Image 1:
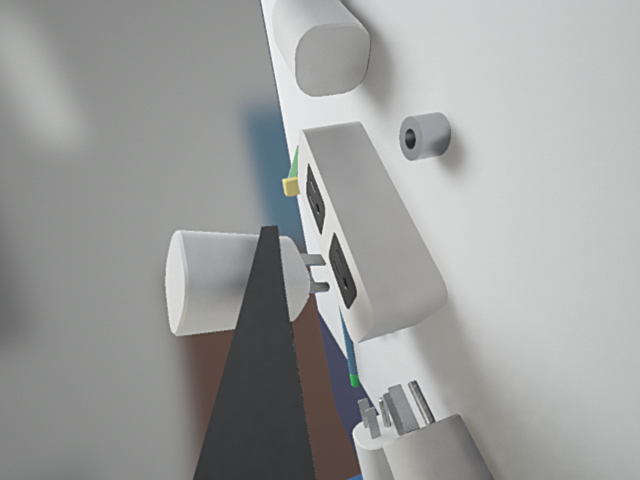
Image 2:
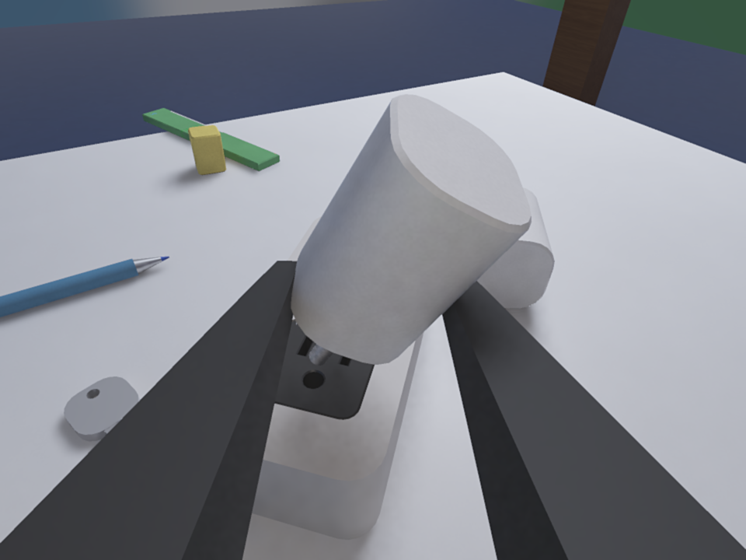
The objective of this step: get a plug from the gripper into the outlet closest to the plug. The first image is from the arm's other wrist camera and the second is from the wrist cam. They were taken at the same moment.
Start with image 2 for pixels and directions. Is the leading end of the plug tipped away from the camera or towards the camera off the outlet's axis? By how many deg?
9° away

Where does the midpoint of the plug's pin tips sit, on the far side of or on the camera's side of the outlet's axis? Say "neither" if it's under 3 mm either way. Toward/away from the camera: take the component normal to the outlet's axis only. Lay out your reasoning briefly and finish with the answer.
Image 2: leading end at (318, 340), outlet at (320, 363)
Image 1: leading end at (322, 277), outlet at (341, 272)
Let g be the gap along the axis, d the offset away from image 2's camera, and s the offset to the right in image 2
s ≈ -0.2 mm
In image 2 it looks 6.1 mm out along the axis: 0.65 g + 0.76 d = 6.1
In image 1 it looks 9.1 mm out along the axis: 0.97 g + 0.17 d - 0.19 s = 9.1
Solving: g = 9.3 mm, d = 0.0 mm
So: neither

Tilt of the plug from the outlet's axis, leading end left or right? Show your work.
Leading end at (318, 340)
50 mm back along its center line: (421, 209)
If it were straight, that would be at (310, 169)
The difference has a component of 107.9 px right
At about 4.93 px/mm, that's 107.9 / 4.93 = 21.9 mm
Its back end leans asin(21.9 / 50) = 26° that way, so its leading end points left
So: Left

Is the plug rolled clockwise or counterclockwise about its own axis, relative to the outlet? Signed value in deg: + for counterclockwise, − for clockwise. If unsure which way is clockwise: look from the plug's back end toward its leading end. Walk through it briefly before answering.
Across its leading end, its midline runs from (294, 332) to (342, 348)
Matched to the outlet, that would run from (296, 326) to (341, 353)
So it's rolled about 15° counterclockwise
So: 15
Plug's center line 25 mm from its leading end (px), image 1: (274, 278)
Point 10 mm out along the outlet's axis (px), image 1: (321, 277)
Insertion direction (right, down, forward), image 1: [0.95, -0.22, 0.21]
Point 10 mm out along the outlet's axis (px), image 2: (319, 338)
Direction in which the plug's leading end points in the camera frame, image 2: [-0.49, 0.61, 0.63]
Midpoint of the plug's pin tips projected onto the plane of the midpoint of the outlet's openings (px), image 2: (320, 363)
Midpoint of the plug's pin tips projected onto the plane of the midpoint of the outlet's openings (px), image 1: (340, 272)
